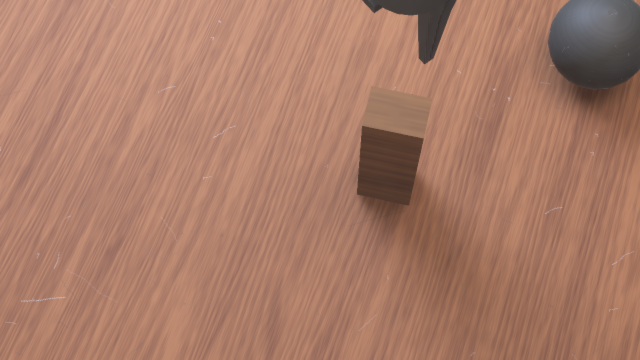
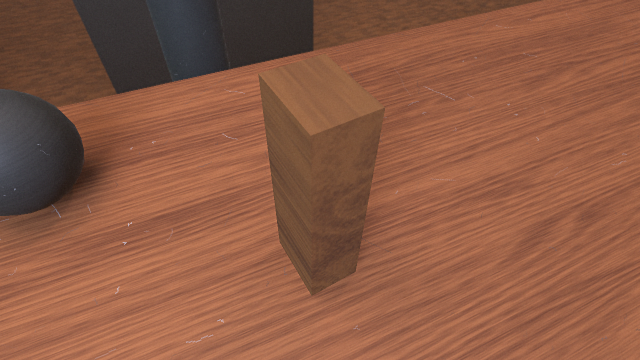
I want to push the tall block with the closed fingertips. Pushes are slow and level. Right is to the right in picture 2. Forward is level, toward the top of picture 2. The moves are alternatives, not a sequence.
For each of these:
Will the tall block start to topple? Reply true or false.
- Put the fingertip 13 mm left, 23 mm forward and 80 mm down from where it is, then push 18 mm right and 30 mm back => true
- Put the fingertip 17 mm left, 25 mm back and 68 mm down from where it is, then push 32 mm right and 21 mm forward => true
